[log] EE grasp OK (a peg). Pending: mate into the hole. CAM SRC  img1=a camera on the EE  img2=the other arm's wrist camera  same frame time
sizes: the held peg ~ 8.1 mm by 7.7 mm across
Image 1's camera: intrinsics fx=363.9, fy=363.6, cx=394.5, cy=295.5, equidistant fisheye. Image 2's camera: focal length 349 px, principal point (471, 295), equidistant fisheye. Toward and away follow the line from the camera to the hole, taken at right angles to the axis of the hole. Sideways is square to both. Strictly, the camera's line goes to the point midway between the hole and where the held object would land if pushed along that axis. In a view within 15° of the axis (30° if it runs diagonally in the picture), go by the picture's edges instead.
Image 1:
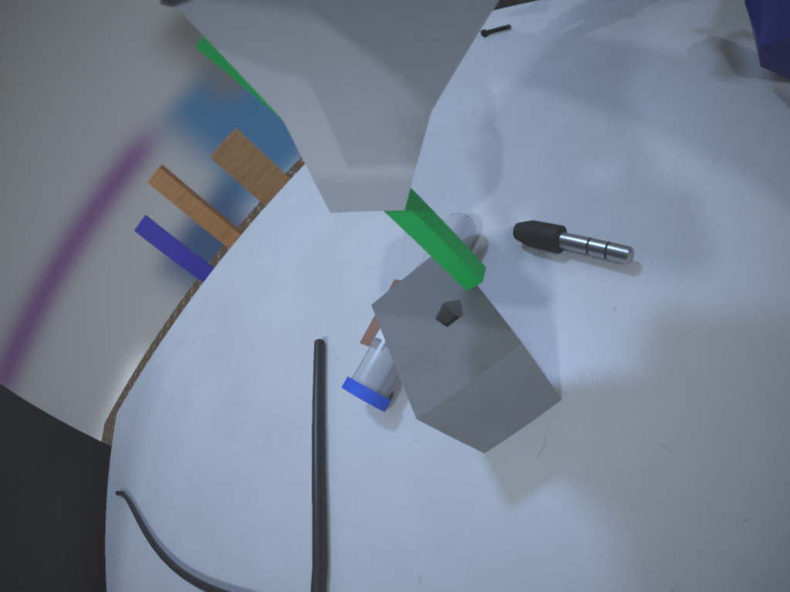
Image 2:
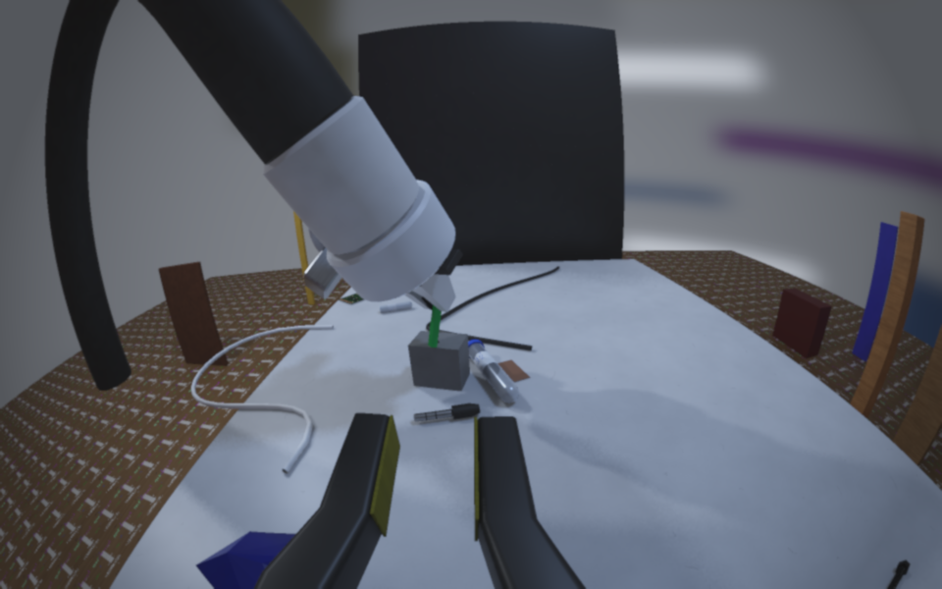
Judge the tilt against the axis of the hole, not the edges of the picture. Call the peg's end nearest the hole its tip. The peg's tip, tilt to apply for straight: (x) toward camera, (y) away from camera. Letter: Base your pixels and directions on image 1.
y

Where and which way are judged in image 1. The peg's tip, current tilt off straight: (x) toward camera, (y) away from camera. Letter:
x

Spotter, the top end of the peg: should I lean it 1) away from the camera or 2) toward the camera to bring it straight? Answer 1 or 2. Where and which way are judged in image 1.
2

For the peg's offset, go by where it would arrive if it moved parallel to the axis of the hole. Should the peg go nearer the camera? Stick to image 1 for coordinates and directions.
Yes

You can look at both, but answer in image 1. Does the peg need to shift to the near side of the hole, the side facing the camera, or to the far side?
near

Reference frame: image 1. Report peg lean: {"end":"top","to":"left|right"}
{"end":"top","to":"left"}

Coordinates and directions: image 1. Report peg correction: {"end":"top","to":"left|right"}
{"end":"top","to":"right"}

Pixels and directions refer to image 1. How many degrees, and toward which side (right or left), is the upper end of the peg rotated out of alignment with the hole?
4° to the left

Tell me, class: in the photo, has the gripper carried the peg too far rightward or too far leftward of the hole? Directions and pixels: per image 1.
It has carried it too far rightward.

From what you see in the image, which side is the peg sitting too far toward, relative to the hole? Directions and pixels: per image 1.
The right

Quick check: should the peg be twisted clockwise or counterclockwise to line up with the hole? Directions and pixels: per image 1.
counterclockwise

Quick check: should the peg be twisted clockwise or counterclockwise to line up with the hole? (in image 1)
counterclockwise

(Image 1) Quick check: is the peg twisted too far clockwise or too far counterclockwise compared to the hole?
clockwise
